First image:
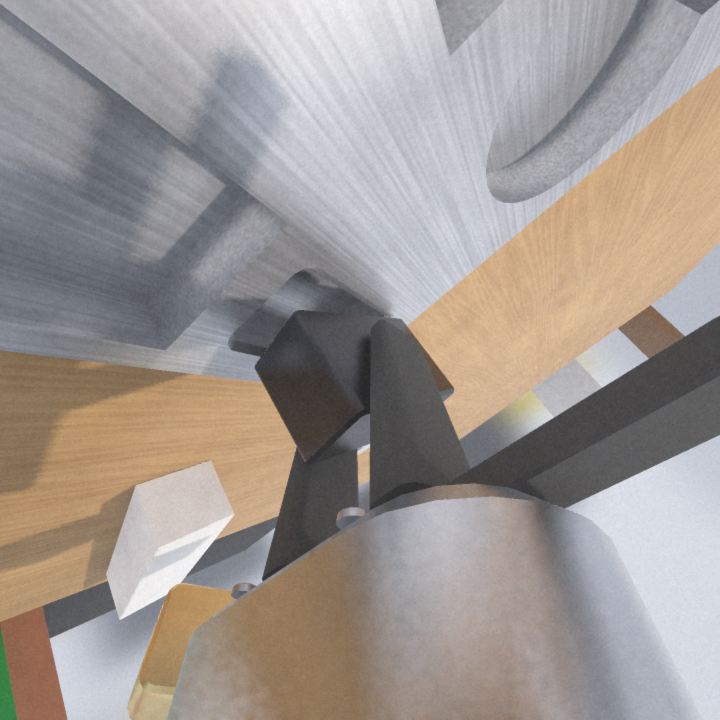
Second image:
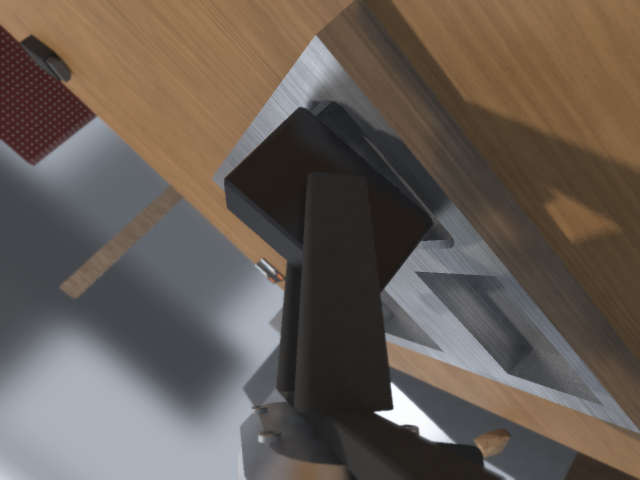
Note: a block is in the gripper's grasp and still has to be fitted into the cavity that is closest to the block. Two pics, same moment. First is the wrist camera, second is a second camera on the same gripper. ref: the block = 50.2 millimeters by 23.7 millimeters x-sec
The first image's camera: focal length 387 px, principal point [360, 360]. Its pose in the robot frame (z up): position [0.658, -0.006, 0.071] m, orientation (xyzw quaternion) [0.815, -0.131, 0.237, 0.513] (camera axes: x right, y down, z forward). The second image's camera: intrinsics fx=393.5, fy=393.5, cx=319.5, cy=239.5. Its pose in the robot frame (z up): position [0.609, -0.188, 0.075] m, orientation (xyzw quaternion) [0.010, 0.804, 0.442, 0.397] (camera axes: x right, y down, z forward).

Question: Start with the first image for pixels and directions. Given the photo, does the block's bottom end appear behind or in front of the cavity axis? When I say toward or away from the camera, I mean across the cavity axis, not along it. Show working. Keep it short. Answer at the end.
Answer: The first image: leading end at [335, 339], cavity at [323, 330]
The second image: leading end at [357, 177], cavity at [372, 185]
Let g be the gap along the axis, d the offset away from the first image's camera, and s the offset to the right in the first image
s ≈ 1.5 mm
In the first image it looks 4.1 mm out along the axis: 0.89 g + 0.47 d = 4.1
In the second image it looks -4.9 mm across the axis (right is positive): -0.83 d - 0.56 s = -4.9
Solving: g = 2.0 mm, d = 4.9 mm
=> behind

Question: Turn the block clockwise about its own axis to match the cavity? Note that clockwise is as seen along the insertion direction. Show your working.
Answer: Across its leading end, its midline runs from [316, 361] to [356, 314]
Matched to the cavity, that would run from [310, 361] to [361, 316]
So it's rolled about 16° anticlockwise
=> yes

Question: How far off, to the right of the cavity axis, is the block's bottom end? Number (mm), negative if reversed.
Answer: 1.5
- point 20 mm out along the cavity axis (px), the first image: [358, 384]
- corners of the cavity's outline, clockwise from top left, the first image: [229, 344], [306, 269], [390, 321], [334, 368]
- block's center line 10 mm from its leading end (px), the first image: [351, 364]
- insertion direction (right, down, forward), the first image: [-0.52, -0.77, 0.36]
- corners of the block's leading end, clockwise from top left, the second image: [303, 105], [433, 219], [403, 237], [293, 142]
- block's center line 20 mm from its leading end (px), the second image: [315, 224]
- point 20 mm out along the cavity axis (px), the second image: [331, 231]
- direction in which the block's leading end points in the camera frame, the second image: [0.63, -0.72, 0.29]
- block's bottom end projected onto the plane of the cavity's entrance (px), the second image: [361, 173]
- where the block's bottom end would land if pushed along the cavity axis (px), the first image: [332, 334]

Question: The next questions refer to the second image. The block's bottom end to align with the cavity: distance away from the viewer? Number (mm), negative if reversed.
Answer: 1.4

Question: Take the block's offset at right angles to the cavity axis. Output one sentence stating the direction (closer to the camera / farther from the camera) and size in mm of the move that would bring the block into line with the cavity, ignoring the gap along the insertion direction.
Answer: Move it 1.4 mm farther from the camera.
